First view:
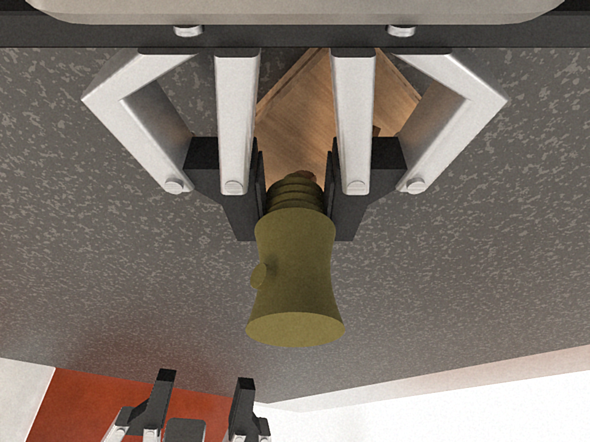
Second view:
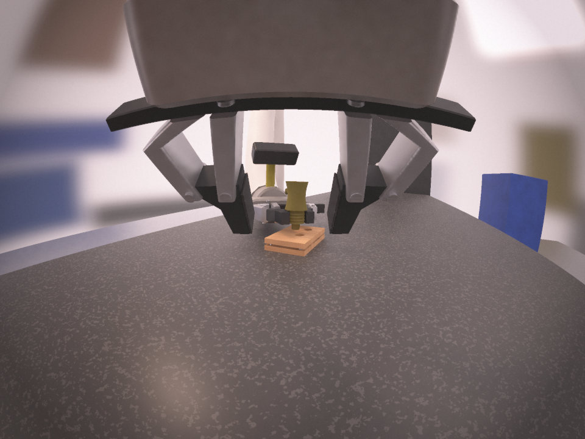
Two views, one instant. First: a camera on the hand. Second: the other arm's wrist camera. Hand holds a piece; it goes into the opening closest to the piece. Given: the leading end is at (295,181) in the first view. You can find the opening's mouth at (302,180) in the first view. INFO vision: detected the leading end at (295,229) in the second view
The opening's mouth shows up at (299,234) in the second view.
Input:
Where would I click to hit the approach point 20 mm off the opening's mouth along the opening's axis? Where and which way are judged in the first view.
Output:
(303,224)
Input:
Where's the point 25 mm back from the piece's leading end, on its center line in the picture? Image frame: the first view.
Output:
(295,241)
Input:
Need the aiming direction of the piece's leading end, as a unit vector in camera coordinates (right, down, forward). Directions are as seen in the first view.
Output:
[0.00, -0.79, 0.61]
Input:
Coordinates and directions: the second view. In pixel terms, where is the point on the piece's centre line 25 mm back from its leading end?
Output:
(296,206)
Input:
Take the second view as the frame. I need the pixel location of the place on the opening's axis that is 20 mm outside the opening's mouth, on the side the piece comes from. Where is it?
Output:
(299,216)
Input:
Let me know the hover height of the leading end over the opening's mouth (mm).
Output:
5.5
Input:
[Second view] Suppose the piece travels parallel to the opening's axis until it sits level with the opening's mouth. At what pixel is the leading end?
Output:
(295,233)
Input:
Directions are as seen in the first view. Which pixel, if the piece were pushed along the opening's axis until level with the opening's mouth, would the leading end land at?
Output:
(295,170)
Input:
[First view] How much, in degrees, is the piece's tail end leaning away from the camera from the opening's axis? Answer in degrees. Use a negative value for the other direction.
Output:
0
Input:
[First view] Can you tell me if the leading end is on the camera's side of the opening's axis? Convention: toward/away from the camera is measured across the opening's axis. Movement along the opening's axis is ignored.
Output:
Yes
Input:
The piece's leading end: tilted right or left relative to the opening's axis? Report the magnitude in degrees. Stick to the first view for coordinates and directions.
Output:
1 deg left
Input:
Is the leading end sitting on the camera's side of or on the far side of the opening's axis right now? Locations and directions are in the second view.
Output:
Far side
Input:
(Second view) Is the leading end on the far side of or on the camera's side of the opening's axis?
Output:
Far side
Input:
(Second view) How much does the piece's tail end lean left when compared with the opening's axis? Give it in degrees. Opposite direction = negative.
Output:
-1
